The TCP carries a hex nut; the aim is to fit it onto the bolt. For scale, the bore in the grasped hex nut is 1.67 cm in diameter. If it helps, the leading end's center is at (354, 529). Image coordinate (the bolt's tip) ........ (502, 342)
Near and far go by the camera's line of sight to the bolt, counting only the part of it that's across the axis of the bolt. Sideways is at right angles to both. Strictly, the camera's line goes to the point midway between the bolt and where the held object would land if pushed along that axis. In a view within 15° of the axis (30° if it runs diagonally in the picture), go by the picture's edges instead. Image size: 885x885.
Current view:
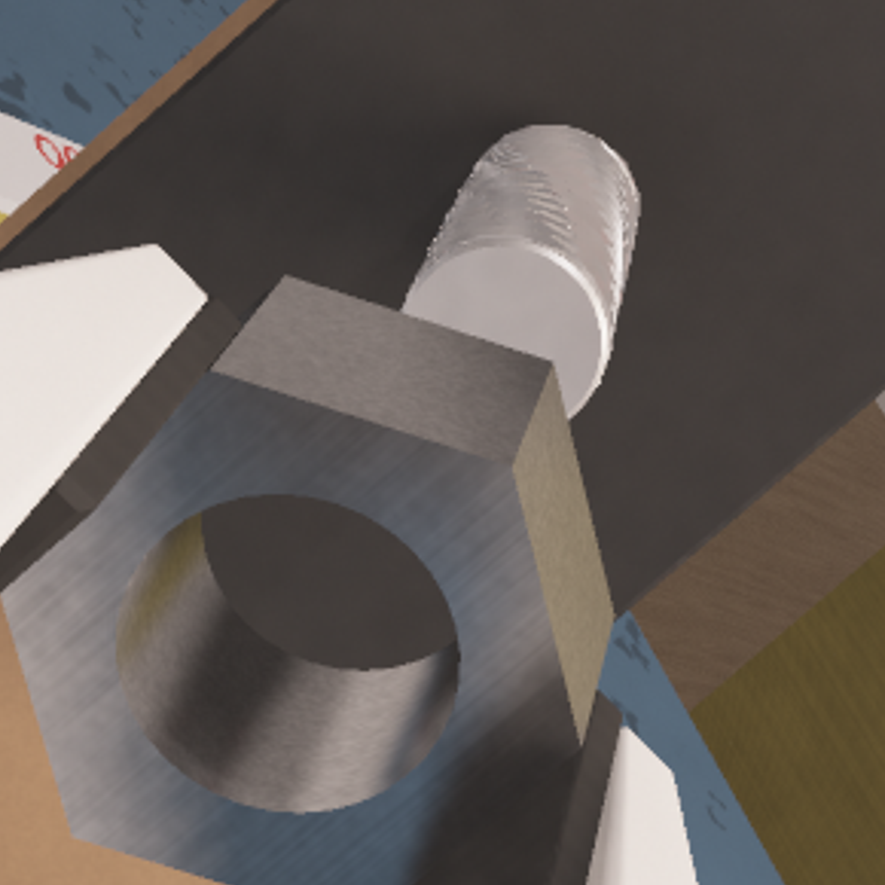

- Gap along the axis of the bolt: 41.7 mm
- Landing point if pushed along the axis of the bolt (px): (459, 297)
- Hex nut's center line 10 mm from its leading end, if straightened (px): (317, 611)
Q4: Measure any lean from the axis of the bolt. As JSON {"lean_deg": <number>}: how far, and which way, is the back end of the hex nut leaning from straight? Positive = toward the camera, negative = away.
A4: {"lean_deg": -3}
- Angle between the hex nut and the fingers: 0 degrees
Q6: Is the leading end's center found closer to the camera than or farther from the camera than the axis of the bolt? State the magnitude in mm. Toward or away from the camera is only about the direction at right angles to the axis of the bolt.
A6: 2.0 mm closer
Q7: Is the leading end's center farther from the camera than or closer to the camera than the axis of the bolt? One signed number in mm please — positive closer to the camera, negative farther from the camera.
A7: 2.0
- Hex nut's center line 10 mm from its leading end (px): (306, 619)
